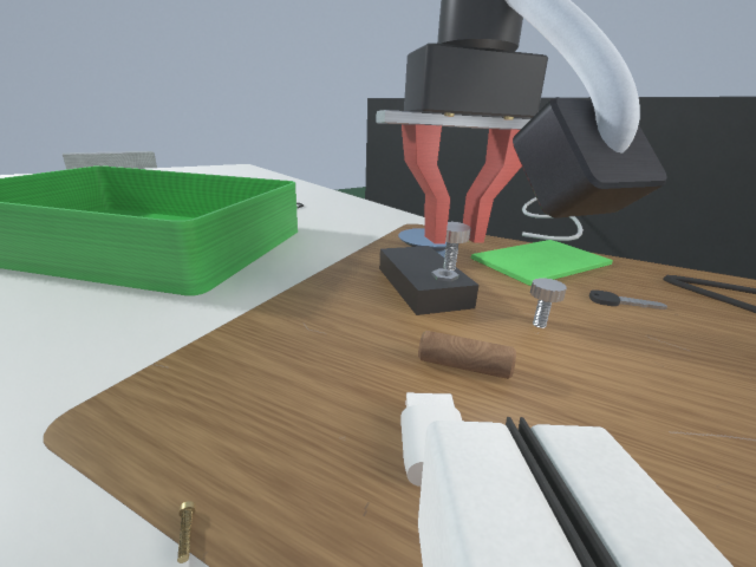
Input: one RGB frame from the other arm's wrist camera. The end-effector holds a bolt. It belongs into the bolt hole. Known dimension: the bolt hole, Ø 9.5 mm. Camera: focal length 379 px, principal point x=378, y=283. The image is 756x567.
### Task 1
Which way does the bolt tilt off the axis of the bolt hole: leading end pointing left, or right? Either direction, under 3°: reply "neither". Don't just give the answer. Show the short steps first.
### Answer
Leading end at x=449, y=268
20 mm back along its center line: x=453, y=239
If it were straight, that would be at x=453, y=238
The difference has a component of 0.1 px right
At about 1.64 px/mm, that's 0.1 / 1.64 = 0.1 mm
Its top leans asin(0.1 / 20) = 0° that way
Final answer: neither
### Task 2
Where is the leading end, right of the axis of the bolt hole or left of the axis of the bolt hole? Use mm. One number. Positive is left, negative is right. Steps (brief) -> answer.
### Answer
Leading end at x=449, y=268, bolt hole at x=445, y=273
Gap along the axis ≈ 8.1 mm
Pushed straight in, it lands at x=447, y=279
Its miss has a component of 3.4 px right
Scale that way ≈ 1.53 px/mm
Offset = 3.4 / 1.53 = 2.2 mm
Final answer: -2.2
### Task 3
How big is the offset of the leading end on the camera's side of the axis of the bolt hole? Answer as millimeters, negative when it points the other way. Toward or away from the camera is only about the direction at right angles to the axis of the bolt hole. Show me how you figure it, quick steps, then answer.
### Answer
Leading end at x=449, y=268, bolt hole at x=445, y=273
Gap along the axis ≈ 8.1 mm
Pushed straight in, it lands at x=447, y=279
Its miss has a component of 6.0 px toward the camera
Scale that way ≈ 0.57 px/mm
Offset = 6.0 / 0.57 = 10.5 mm
Final answer: 10.5
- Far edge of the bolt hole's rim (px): x=445, y=270
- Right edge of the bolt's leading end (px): x=455, y=269
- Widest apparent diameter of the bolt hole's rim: 14 px
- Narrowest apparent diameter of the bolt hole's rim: 5 px
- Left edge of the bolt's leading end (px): x=443, y=267
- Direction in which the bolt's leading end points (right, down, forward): [-0.03, 0.89, 0.46]
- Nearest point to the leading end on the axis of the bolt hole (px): x=446, y=262
